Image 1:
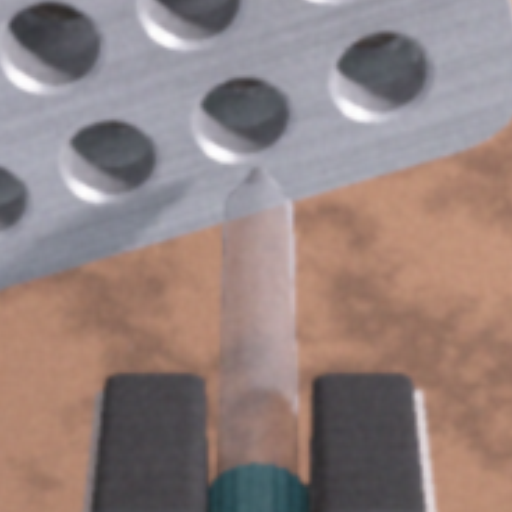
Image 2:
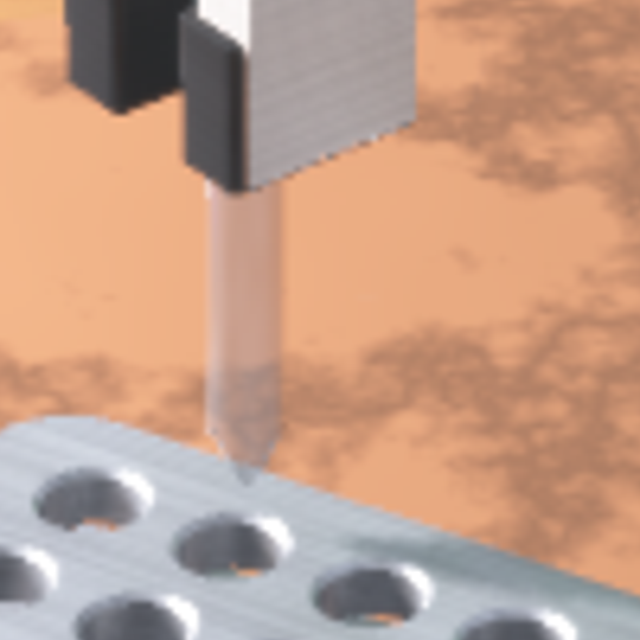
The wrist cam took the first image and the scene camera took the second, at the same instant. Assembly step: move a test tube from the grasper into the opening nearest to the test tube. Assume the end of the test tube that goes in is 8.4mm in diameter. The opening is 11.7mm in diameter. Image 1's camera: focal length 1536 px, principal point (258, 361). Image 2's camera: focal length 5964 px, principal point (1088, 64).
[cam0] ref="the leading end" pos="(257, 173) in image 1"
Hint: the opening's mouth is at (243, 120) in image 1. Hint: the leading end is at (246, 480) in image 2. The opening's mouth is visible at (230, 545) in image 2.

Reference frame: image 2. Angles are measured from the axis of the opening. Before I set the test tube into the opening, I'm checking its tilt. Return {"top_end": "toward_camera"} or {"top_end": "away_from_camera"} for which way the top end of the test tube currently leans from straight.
{"top_end": "toward_camera"}

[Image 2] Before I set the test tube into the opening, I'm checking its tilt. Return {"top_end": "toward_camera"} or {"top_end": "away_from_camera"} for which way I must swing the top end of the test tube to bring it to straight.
{"top_end": "away_from_camera"}

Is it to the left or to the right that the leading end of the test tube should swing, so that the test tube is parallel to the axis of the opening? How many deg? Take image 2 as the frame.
right, 1 deg

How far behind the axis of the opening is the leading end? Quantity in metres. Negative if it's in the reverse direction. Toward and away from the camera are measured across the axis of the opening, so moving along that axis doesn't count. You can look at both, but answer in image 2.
0.003
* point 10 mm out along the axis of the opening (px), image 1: (246, 168)
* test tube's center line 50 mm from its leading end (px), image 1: (257, 467)
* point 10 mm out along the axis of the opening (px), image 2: (228, 469)
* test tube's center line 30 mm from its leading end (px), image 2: (245, 252)
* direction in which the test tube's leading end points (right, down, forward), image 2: [-0.07, 0.85, 0.52]
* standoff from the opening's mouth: 0.006 m
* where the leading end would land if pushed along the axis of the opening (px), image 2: (247, 528)
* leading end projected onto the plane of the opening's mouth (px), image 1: (255, 143)
